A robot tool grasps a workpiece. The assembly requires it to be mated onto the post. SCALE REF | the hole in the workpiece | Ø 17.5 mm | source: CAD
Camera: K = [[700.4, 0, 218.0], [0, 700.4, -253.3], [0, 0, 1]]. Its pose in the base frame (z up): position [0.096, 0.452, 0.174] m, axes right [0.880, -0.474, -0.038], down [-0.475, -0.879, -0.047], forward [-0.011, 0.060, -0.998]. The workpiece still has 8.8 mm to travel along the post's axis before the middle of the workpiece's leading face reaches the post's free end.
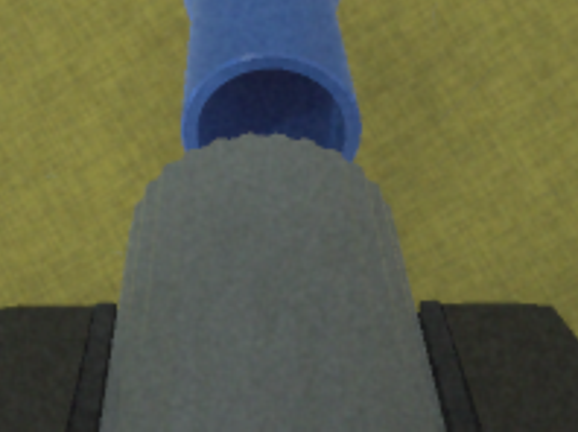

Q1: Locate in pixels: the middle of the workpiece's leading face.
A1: (262, 241)

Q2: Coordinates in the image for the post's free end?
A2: (271, 133)

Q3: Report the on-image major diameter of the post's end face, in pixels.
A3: 181 px

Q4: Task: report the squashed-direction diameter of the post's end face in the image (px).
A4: 154 px

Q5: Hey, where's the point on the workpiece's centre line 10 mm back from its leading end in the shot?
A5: (268, 381)

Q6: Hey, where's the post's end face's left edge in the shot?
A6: (180, 136)

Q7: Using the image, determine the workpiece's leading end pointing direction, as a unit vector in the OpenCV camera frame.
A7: [0.02, -0.27, 0.96]

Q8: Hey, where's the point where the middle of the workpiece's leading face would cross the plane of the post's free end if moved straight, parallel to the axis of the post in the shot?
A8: (258, 156)

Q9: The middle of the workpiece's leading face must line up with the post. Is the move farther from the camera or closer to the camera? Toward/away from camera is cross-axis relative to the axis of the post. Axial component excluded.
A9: Closer

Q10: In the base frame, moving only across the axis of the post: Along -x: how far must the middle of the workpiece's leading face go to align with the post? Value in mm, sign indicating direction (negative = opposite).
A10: -2

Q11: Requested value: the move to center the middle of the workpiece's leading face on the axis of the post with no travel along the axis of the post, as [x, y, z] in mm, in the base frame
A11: [2.2, 1.6, 0.7]

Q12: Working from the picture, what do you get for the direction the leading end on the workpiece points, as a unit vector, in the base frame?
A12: [0.13, 0.28, -0.95]

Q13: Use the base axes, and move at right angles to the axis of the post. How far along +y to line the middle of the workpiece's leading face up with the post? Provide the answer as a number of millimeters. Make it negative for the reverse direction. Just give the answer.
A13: +2

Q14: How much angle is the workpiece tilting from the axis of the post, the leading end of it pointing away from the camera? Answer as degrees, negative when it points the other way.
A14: -3

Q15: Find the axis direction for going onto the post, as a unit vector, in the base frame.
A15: [0.11, 0.24, -0.96]
